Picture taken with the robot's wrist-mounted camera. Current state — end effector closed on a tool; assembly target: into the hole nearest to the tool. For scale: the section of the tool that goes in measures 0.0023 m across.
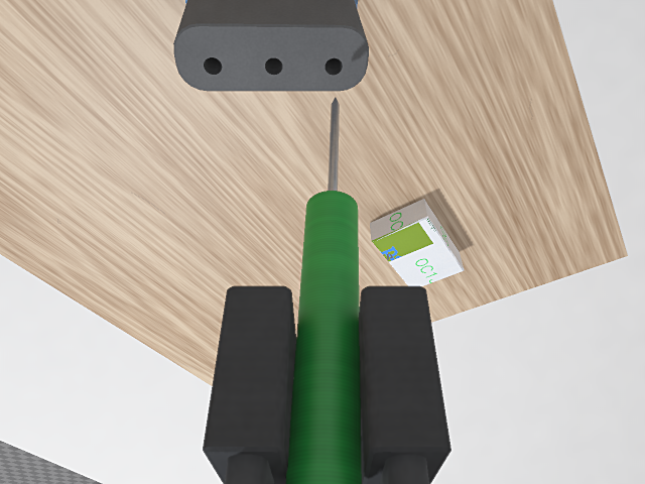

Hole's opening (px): (333, 66)
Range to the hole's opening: 14.3 cm
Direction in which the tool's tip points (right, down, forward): [0.03, -0.78, 0.62]
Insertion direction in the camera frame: [-0.07, -0.71, 0.70]

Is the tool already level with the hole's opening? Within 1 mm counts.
No
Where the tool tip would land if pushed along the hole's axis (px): (332, 80)
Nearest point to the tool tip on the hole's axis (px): (336, 83)

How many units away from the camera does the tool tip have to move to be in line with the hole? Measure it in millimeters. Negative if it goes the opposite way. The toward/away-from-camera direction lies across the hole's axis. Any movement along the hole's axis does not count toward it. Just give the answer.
-3.9

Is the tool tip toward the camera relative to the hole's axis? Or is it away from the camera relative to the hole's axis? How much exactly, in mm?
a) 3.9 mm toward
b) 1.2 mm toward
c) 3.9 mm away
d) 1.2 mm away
c

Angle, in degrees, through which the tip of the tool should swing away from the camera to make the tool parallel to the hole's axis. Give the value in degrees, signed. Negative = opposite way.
+5

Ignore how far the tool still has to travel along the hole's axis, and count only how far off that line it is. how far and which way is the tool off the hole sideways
1.1 mm left

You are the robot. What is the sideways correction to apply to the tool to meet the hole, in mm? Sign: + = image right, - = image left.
+1.1 mm

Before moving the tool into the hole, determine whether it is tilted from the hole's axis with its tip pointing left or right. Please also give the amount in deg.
Right, 7°

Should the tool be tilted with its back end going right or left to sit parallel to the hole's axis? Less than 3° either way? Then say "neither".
Right
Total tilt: 9°
